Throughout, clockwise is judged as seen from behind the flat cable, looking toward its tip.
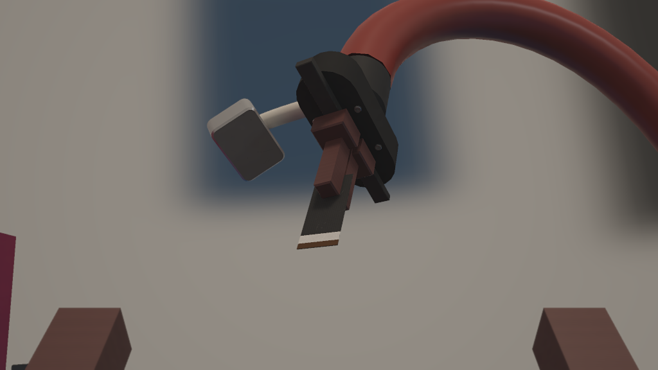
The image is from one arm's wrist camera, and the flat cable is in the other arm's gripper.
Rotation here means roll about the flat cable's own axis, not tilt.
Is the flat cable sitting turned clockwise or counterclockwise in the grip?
counterclockwise
